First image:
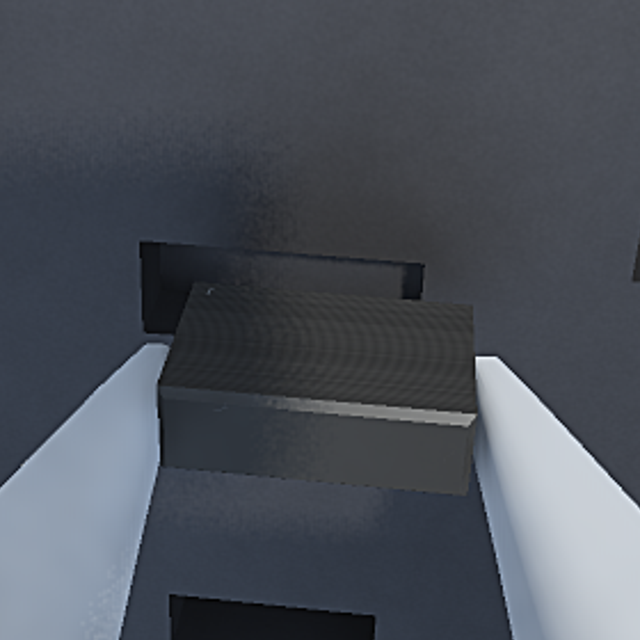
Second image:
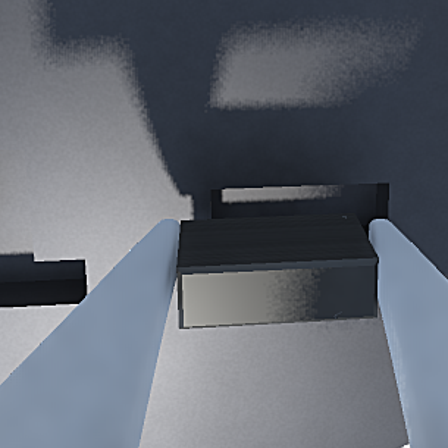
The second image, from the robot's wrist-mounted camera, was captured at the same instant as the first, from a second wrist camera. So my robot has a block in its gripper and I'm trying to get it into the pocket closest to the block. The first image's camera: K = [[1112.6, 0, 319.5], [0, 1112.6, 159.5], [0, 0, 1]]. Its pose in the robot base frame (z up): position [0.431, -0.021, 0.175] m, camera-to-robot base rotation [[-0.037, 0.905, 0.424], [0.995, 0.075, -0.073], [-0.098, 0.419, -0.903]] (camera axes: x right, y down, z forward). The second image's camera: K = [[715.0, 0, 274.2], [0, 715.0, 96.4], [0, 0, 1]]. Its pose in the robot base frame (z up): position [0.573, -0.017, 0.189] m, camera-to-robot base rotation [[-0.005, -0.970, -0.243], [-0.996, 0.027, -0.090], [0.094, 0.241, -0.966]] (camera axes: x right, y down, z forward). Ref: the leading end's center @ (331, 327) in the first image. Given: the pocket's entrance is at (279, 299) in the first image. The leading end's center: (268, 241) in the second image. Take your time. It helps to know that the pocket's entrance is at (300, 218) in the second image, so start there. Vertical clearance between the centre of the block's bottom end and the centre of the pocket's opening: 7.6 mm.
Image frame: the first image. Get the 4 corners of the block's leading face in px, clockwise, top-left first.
(203, 284), (464, 306), (457, 369), (204, 346)
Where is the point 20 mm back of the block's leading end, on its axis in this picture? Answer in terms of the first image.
(315, 431)
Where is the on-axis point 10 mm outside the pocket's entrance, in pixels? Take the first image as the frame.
(269, 341)
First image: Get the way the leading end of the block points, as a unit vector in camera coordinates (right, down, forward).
[0.10, -0.44, 0.89]
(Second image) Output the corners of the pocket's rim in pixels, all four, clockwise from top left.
(210, 189), (389, 182), (387, 245), (212, 254)
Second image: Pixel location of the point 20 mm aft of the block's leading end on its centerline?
(278, 288)
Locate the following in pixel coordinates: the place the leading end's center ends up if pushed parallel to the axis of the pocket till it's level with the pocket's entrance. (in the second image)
(265, 225)
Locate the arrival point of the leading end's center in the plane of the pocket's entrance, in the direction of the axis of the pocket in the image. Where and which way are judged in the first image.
(336, 295)
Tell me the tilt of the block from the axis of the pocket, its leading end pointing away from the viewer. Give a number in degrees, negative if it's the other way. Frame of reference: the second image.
1.5
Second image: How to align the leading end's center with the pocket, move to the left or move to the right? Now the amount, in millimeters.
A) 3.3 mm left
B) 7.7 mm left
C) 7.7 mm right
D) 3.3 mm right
C
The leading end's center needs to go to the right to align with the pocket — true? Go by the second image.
yes
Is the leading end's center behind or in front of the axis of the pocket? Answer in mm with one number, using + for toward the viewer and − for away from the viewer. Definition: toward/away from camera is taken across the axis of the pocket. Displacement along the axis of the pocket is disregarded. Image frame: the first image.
2.4
